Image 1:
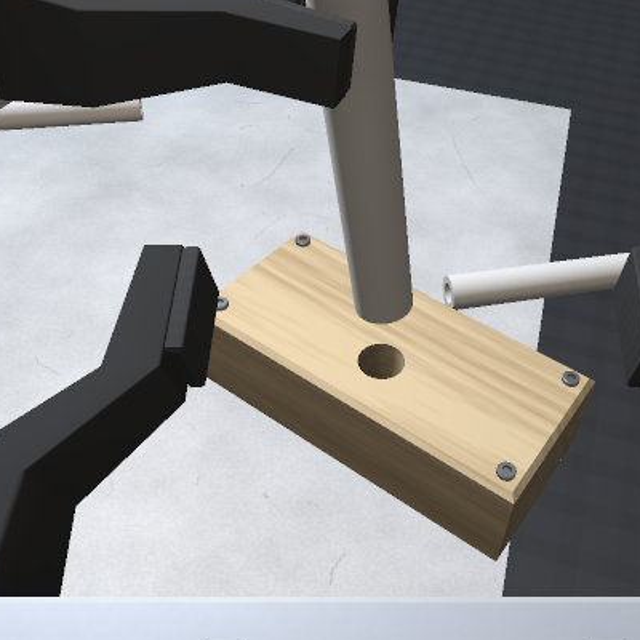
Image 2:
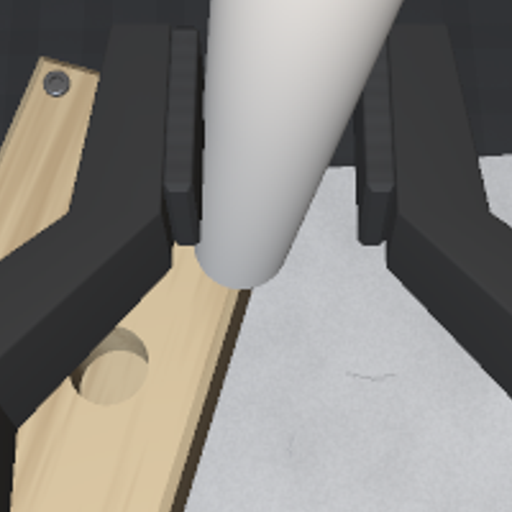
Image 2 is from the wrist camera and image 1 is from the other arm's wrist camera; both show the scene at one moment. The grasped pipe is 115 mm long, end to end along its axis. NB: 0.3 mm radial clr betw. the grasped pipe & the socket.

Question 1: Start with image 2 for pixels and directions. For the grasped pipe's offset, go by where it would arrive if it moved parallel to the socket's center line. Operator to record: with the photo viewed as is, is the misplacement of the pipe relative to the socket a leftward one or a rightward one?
Rightward
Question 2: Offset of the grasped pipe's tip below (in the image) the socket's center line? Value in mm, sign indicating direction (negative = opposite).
-6.1
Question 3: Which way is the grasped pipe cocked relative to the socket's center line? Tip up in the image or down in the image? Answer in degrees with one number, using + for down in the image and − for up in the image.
-7.1
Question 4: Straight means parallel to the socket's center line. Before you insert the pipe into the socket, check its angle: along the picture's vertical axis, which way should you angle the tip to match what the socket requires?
Down
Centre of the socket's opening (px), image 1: (381, 361)
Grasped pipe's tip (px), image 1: (383, 303)
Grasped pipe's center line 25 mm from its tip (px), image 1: (372, 209)
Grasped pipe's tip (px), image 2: (241, 242)
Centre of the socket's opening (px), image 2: (108, 364)
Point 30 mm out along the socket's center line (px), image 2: (87, 313)
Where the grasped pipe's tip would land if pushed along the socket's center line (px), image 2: (240, 329)
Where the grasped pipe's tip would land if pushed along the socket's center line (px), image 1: (375, 426)
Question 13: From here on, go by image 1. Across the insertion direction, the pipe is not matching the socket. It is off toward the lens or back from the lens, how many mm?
Toward the lens, 22.1 mm.
